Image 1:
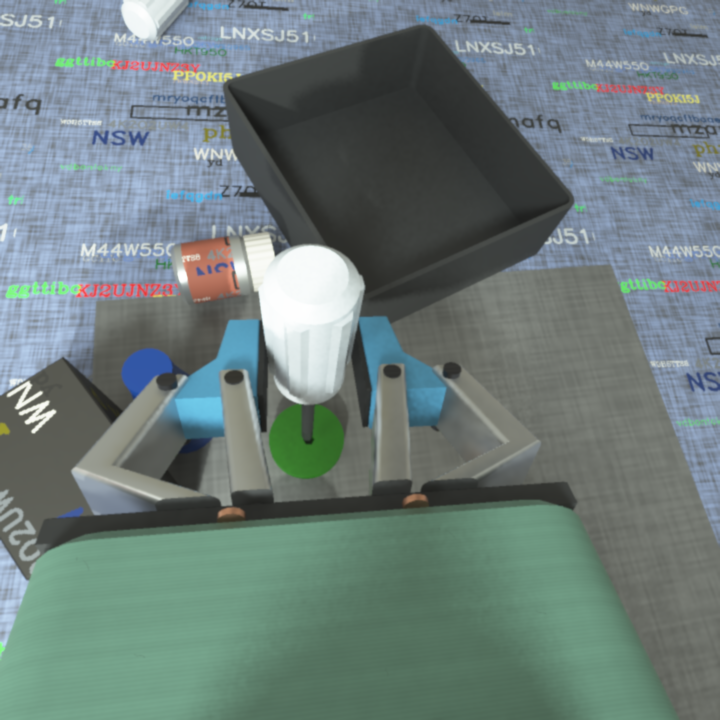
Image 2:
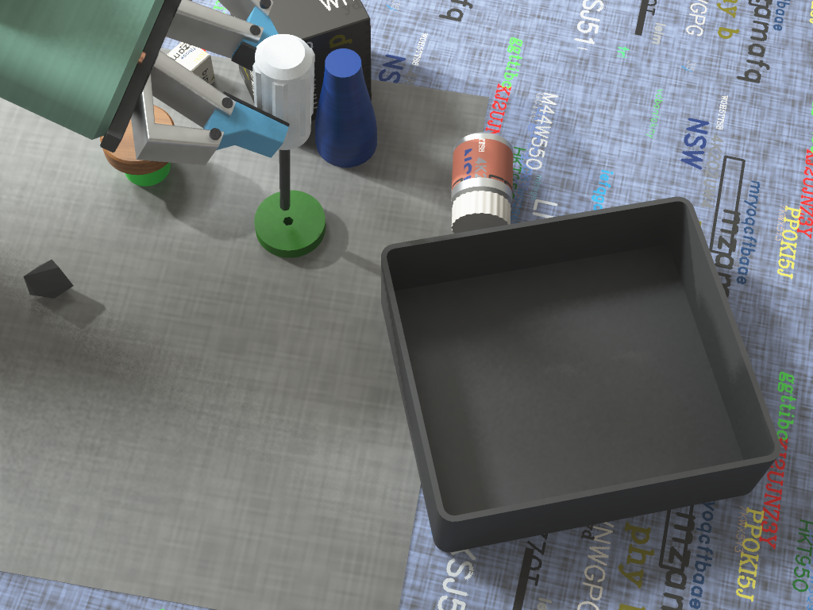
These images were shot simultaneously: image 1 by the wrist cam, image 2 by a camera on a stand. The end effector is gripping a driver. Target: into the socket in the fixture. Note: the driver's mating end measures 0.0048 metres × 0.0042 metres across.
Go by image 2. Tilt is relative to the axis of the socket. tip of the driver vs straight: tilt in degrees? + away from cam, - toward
+2°

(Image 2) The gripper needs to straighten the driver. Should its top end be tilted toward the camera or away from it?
away

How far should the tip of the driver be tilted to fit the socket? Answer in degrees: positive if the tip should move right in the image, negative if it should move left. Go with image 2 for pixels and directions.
+3°

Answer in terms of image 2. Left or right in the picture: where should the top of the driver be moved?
Left

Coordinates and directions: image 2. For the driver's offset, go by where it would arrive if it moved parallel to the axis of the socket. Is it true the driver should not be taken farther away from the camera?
Yes

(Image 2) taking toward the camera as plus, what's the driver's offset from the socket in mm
-1.2 mm

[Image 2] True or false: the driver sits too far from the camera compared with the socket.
True
